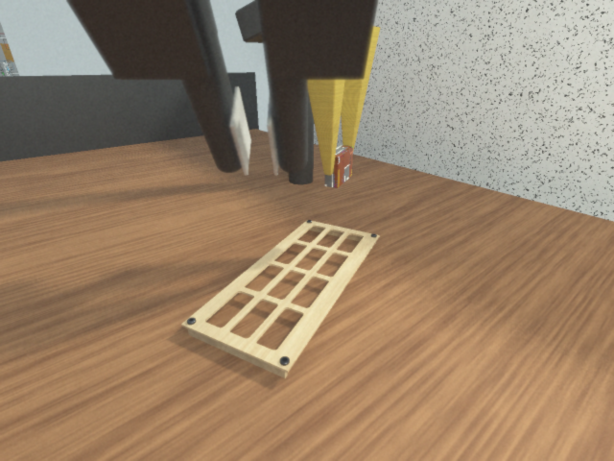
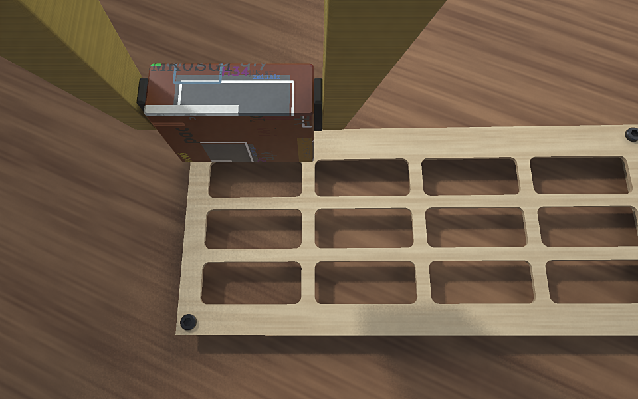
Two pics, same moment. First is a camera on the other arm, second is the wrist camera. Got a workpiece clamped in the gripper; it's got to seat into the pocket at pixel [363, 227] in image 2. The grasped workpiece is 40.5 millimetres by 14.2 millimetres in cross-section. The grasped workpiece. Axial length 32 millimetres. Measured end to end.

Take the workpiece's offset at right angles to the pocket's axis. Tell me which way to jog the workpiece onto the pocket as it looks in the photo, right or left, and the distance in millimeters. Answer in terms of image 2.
Right, 40.2 millimeters
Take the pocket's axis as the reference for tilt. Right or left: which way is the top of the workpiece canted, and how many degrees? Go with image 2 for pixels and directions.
Right, 2 degrees
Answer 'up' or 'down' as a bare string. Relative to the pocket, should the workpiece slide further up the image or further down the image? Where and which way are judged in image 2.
down
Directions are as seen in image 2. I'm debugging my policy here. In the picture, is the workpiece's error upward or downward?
Upward
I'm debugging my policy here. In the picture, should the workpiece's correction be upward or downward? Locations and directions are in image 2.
Downward
